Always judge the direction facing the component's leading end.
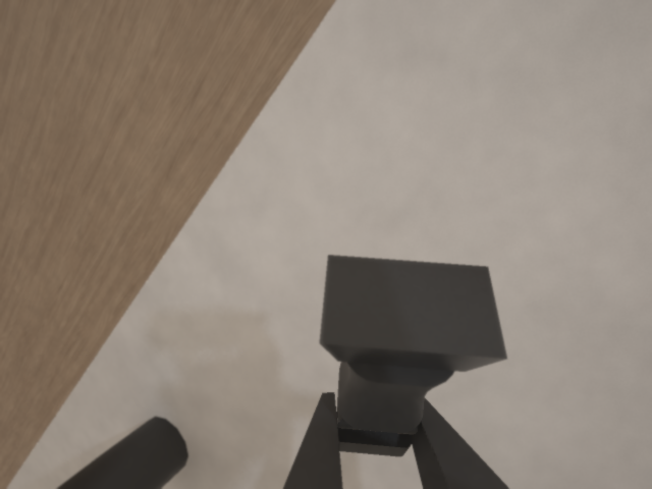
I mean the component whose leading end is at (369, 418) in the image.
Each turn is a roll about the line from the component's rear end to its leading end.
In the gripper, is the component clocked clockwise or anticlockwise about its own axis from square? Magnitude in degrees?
Anticlockwise, 5°
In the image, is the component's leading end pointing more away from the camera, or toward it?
Away
